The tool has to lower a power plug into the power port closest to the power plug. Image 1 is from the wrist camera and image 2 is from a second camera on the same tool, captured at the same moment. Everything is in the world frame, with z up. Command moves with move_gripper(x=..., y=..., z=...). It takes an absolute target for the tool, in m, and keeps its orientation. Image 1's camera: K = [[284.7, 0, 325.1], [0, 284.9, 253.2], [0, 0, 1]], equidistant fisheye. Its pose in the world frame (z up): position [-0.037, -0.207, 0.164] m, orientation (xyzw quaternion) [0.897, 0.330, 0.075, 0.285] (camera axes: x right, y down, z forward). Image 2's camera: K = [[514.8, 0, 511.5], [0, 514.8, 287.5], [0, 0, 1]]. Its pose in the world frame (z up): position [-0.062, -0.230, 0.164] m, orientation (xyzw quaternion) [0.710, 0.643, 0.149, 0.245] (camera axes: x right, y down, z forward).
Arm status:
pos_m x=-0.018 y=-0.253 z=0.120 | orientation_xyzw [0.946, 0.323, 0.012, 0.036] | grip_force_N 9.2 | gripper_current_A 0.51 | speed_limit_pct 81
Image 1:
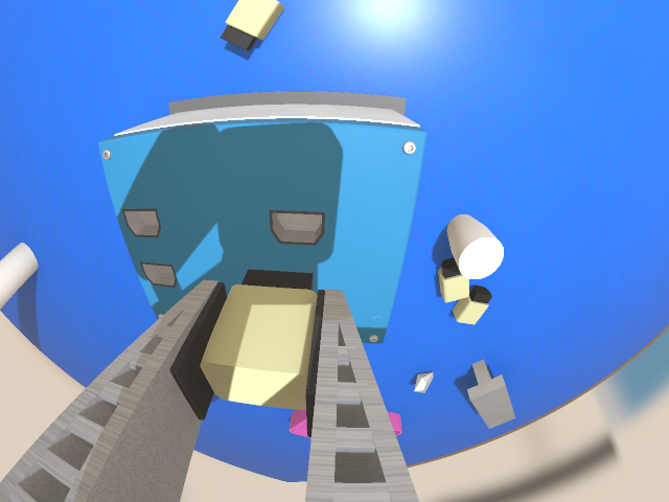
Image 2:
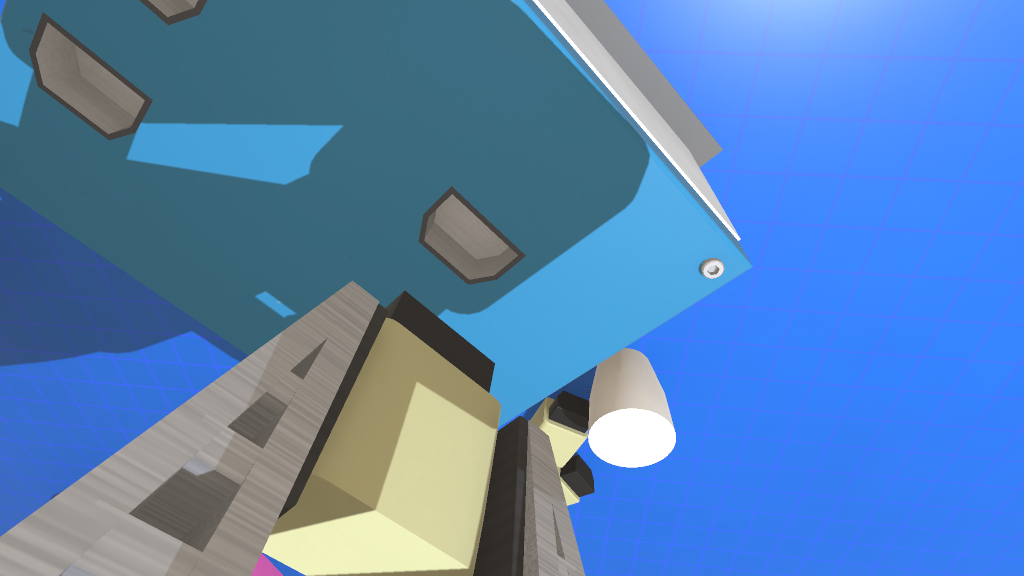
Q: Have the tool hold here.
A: move_gripper(x=-0.018, y=-0.253, z=0.120)
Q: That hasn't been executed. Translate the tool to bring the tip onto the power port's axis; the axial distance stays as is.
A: move_gripper(x=-0.018, y=-0.253, z=0.120)
